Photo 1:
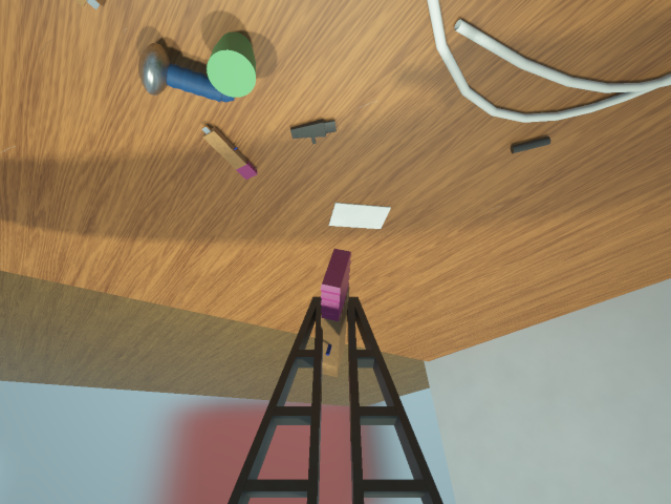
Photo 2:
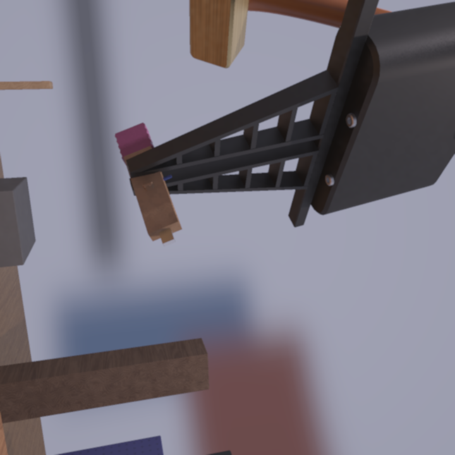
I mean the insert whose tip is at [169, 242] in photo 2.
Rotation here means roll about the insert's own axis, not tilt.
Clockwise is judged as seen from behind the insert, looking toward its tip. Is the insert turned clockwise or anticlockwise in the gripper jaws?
clockwise
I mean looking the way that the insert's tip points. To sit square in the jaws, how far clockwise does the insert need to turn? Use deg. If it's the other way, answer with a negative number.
-14
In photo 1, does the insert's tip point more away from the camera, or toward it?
away
